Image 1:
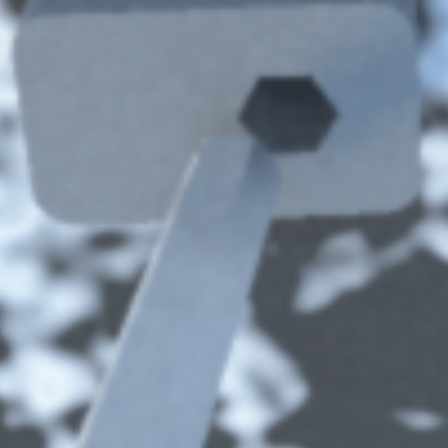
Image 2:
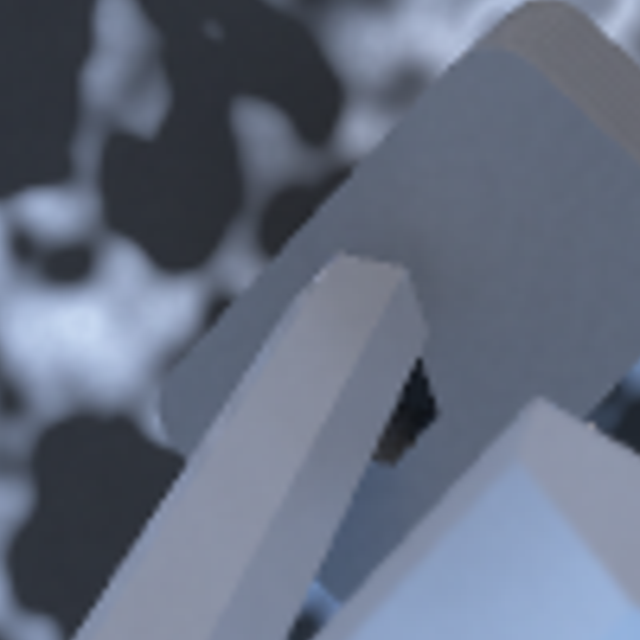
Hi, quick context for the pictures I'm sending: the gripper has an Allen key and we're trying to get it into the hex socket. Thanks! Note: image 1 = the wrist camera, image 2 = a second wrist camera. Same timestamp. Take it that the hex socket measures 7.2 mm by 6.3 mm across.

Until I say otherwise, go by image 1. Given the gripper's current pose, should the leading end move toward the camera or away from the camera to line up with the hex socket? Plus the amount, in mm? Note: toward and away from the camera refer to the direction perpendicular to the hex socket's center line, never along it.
Toward, 3.8 mm

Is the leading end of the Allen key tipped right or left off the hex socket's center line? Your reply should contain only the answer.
Right

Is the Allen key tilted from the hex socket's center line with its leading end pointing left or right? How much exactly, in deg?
Right, 5°

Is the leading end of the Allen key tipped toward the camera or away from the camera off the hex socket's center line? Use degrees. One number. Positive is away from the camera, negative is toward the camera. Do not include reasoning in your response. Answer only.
3

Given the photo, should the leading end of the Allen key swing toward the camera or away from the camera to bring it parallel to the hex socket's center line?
Toward
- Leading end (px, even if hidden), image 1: (234, 172)
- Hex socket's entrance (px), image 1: (288, 115)
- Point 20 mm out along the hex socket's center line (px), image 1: (269, 277)
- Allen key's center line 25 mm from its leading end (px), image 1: (165, 370)
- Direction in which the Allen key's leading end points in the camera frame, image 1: [0.02, -0.38, 0.93]
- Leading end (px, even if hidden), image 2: (361, 316)
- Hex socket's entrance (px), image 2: (370, 398)
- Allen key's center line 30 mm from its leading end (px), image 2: (231, 549)
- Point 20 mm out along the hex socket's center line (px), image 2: (247, 552)
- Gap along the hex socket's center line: 2.2 mm
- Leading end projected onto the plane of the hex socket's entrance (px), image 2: (373, 302)
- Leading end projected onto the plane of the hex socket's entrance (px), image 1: (237, 156)
